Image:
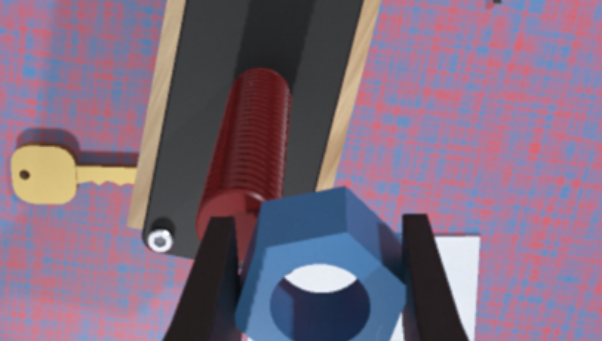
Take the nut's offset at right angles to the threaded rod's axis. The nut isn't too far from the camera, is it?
Yes, it is.
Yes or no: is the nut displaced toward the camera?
No
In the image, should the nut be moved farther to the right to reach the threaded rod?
No
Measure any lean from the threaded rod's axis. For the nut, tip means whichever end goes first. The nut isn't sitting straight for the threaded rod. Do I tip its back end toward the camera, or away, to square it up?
Toward
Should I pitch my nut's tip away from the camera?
Yes.
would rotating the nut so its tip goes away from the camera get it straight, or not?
yes
